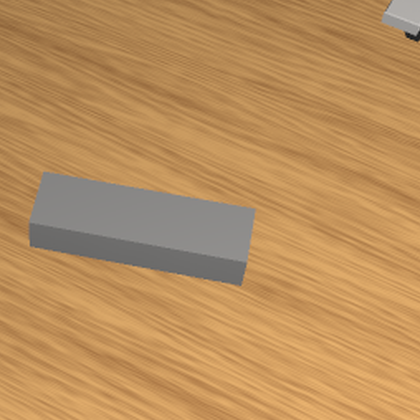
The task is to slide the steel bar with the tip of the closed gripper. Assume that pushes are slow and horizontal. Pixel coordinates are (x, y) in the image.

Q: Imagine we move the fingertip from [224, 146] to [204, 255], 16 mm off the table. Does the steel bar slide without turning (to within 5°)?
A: No.

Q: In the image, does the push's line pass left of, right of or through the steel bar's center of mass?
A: Right of it

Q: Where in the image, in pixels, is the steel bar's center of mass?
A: [141, 227]

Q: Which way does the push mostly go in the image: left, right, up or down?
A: down
